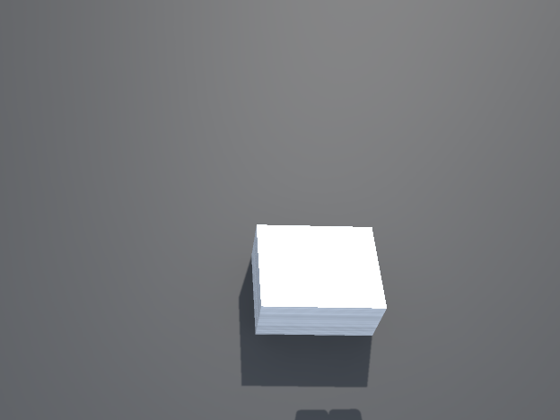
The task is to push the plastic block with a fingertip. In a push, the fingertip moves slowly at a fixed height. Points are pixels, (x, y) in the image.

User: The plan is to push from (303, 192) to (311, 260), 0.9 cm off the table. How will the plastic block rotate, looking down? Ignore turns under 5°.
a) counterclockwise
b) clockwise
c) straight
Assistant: c
